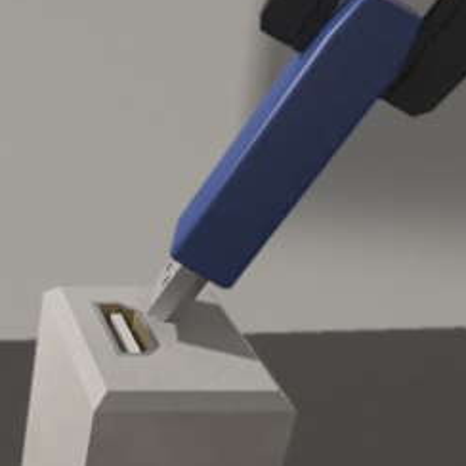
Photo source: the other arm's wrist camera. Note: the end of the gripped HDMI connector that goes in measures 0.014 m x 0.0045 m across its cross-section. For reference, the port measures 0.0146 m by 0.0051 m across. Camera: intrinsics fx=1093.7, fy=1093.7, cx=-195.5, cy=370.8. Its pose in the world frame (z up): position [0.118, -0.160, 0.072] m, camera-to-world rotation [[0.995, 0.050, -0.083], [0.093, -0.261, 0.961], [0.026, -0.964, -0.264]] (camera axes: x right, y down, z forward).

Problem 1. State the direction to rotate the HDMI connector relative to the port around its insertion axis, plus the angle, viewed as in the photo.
counterclockwise, 22°

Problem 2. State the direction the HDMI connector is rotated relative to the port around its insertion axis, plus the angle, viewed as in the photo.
clockwise, 22°

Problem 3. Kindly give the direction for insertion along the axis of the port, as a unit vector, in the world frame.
[0.00, 0.27, -0.96]

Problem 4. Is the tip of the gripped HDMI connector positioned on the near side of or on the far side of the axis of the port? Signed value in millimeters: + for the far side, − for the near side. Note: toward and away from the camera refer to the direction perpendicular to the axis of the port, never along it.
6.2

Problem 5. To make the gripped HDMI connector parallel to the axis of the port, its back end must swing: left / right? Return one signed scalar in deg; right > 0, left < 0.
-24

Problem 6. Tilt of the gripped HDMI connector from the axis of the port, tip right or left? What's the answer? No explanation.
left

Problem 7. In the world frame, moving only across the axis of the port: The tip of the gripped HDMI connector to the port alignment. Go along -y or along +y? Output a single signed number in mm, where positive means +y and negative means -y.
-4.8

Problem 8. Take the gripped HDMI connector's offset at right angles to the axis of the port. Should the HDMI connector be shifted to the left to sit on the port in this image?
Yes

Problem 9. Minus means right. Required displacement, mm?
4.6 mm

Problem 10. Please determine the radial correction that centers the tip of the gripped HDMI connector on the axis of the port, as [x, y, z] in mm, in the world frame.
[-5.9, -4.8, -1.3]

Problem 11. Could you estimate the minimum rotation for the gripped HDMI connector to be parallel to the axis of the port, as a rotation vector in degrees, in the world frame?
[-2, -23, -6]

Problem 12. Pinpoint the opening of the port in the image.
(126, 327)

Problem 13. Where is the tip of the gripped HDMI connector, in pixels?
(164, 305)

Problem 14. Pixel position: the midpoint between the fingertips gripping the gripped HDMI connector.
(335, 71)

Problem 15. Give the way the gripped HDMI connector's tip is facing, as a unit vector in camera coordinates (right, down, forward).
[-0.41, 0.75, 0.52]

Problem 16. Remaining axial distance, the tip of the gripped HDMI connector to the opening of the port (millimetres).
1.4 mm

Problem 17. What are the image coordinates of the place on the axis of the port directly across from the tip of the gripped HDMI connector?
(127, 319)

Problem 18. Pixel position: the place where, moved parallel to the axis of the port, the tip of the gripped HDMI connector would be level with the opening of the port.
(162, 313)
